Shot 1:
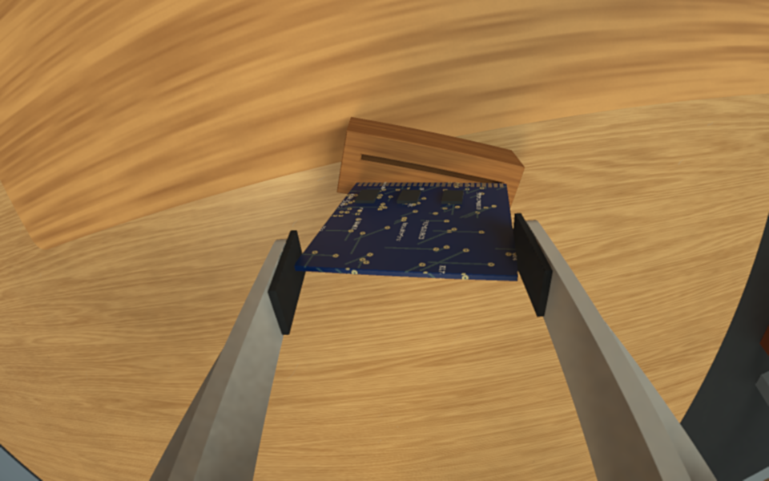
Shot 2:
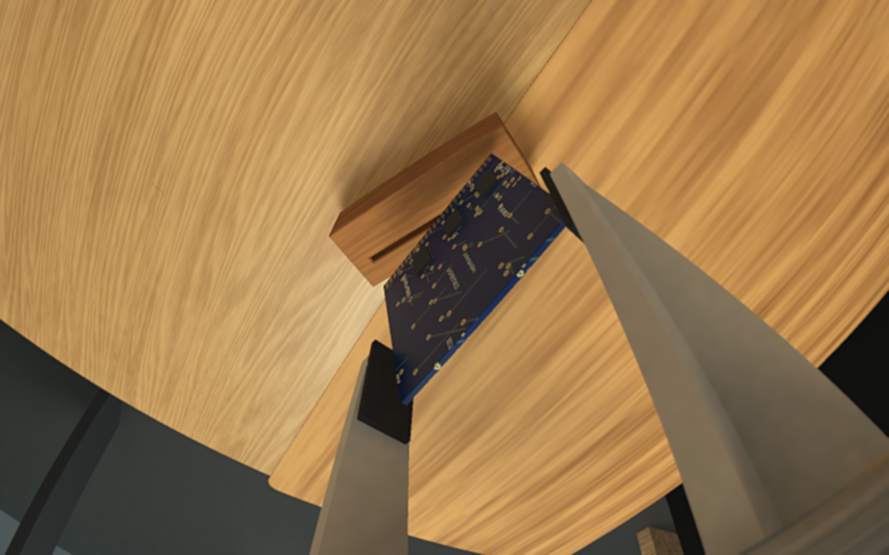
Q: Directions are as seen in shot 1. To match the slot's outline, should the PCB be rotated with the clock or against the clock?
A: with
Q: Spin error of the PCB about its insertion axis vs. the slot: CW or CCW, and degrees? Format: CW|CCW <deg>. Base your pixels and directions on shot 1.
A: CCW 16.2
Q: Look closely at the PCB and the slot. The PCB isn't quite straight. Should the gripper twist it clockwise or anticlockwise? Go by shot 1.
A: clockwise
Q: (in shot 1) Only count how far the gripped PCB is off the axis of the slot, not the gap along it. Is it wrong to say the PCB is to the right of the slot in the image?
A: Yes
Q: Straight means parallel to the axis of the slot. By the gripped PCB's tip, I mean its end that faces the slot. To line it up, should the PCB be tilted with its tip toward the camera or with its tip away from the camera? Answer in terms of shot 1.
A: Tilt it 6.0° with its tip toward the camera.
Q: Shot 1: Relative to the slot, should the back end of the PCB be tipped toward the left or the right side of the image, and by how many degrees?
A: Toward the right side, 10.9 degrees
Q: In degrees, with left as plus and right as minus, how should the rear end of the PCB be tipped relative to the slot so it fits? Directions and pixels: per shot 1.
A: -10.9°
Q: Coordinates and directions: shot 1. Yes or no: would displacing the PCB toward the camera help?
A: Yes
